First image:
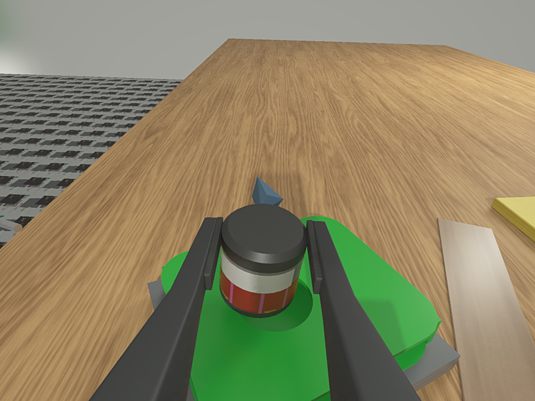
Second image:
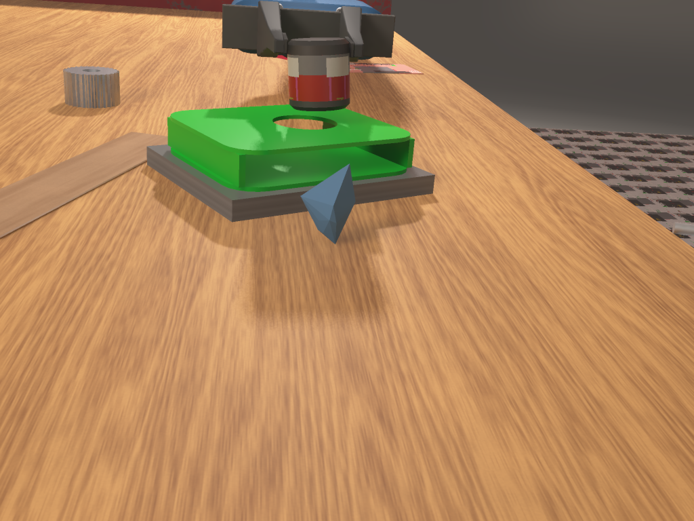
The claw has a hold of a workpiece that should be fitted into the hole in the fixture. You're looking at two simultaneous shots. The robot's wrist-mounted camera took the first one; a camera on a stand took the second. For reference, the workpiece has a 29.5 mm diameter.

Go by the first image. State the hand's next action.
Tilt the workpiece's upper end 5° left and 3° away from the camera, pivoting on its bottom. Move the workpiece 7.0 mm right and 1.7 mm away from the camera. Then guide it straight in.
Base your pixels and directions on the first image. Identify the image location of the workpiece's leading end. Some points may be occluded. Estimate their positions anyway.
(256, 288)
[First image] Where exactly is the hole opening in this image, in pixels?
(273, 297)
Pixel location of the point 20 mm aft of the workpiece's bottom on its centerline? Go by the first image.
(262, 251)
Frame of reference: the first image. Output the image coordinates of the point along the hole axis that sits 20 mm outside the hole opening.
(276, 261)
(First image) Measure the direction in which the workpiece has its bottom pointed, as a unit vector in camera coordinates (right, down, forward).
[-0.10, 0.80, 0.58]
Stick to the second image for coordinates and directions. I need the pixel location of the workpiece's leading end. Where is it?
(319, 107)
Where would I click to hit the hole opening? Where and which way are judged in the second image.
(305, 122)
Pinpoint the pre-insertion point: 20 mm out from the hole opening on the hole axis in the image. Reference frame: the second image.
(307, 80)
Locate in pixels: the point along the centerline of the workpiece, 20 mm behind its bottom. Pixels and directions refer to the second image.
(318, 65)
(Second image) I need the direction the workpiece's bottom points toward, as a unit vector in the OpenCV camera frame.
[0.02, 0.95, 0.33]
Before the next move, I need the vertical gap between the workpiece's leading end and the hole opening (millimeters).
7.1
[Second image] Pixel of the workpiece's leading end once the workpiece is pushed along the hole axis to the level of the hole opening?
(319, 121)
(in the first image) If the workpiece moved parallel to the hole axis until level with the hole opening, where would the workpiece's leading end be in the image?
(256, 300)
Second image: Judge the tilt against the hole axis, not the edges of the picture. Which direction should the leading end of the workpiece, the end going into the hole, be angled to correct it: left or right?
left
